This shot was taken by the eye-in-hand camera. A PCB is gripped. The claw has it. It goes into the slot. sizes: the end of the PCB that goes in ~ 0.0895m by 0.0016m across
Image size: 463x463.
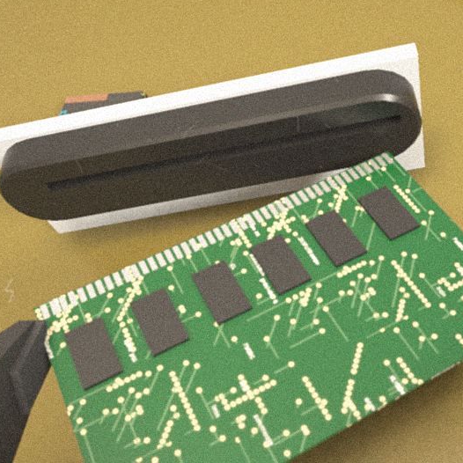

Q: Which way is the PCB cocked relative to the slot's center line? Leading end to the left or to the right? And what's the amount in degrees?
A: Left, 24°
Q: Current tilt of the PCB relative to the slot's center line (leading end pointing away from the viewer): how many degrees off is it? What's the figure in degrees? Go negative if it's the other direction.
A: +7
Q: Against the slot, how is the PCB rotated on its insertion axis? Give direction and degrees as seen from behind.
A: Clockwise 11°
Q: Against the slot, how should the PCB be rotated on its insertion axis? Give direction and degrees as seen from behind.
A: Anticlockwise 11°
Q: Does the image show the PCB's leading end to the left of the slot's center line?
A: No
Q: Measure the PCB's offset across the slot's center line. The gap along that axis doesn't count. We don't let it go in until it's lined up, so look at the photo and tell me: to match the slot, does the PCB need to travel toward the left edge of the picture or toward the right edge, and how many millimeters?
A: Toward the left edge, 1.6 mm
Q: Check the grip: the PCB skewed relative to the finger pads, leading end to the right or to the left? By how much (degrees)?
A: Left, 27°
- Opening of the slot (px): (218, 154)
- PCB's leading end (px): (225, 224)
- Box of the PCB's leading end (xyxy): [43, 154, 380, 307]
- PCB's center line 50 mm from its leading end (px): (340, 407)
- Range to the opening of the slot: 16.4 cm
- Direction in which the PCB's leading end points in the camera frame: [-0.48, -0.65, 0.59]
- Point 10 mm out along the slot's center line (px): (218, 186)
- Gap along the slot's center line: 21.7 mm
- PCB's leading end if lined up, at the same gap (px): (218, 226)
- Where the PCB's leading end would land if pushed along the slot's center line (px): (224, 153)
